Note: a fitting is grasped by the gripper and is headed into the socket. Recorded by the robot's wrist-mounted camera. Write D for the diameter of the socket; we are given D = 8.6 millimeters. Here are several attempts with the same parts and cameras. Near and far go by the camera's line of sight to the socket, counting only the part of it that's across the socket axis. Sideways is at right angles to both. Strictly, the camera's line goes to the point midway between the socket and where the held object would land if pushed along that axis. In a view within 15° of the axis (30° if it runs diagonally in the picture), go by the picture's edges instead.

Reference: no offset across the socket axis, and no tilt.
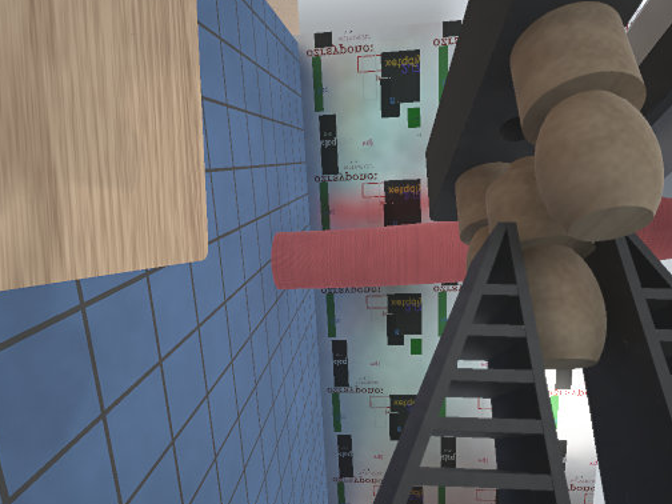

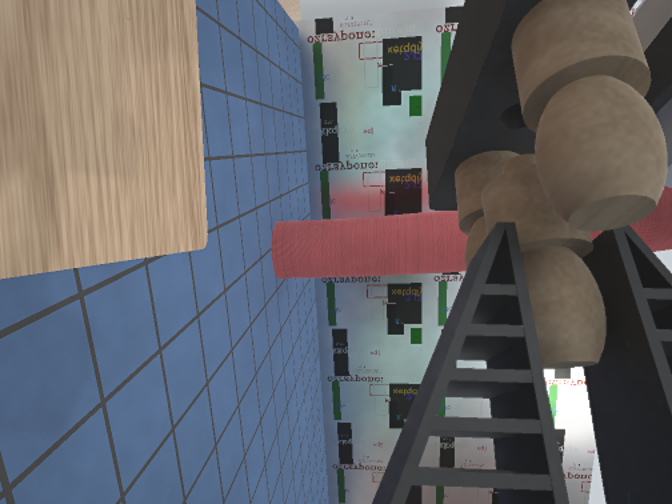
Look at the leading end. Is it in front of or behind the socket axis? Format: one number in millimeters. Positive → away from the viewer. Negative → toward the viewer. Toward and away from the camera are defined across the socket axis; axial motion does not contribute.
1
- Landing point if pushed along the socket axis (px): [514, 120]

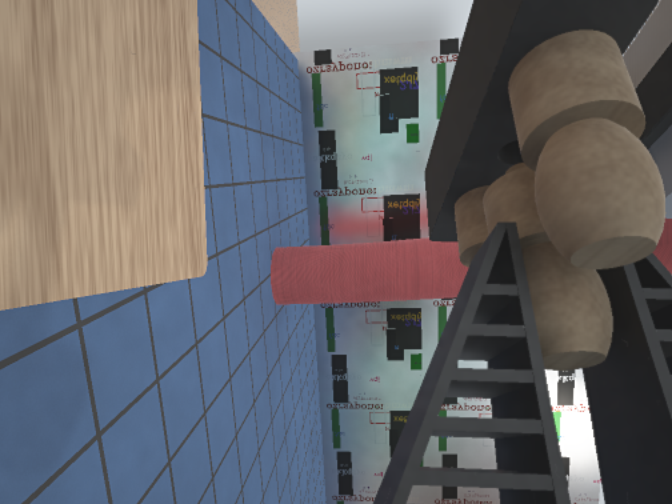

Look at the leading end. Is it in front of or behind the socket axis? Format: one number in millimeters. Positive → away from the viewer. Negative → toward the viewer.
0
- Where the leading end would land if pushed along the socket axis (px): [517, 153]

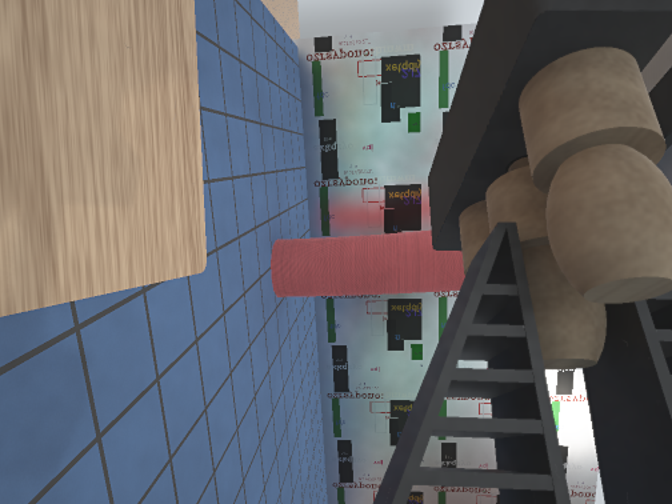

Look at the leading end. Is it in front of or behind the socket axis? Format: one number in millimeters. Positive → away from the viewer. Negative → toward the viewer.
0
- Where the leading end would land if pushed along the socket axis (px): [527, 166]

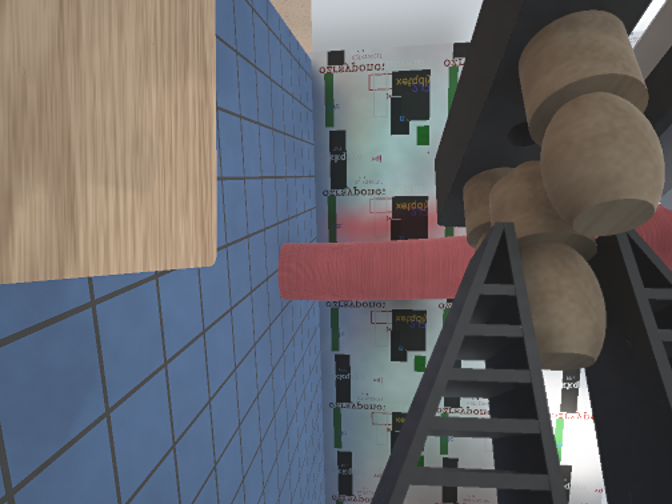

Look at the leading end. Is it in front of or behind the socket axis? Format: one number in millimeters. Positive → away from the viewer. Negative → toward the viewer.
-2
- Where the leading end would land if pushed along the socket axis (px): [523, 130]

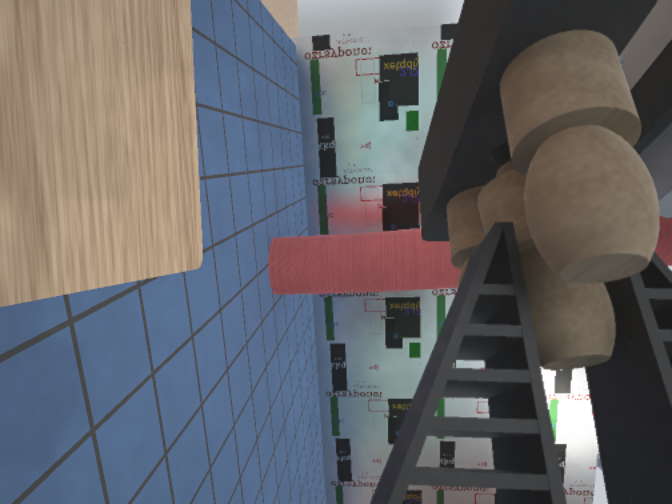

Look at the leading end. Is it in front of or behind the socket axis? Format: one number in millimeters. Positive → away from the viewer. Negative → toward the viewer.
2
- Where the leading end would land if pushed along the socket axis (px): [512, 158]

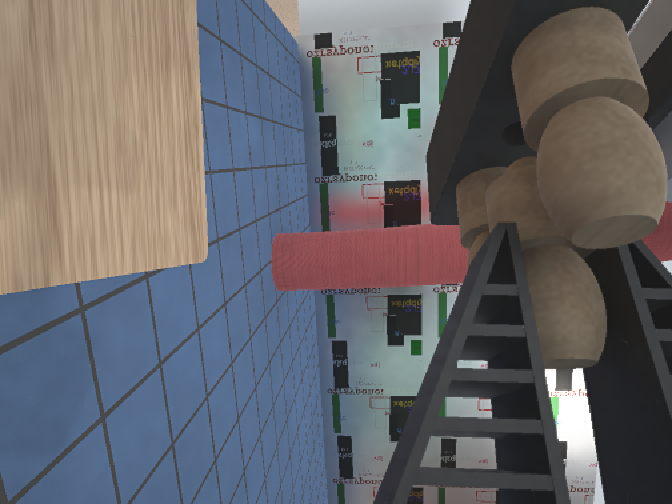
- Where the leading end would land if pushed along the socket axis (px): [520, 133]

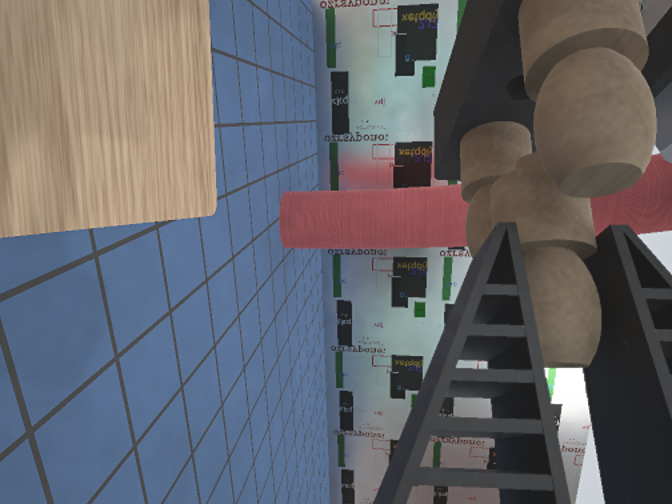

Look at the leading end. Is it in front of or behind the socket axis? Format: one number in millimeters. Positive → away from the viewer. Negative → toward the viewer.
0
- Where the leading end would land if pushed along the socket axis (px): [526, 87]
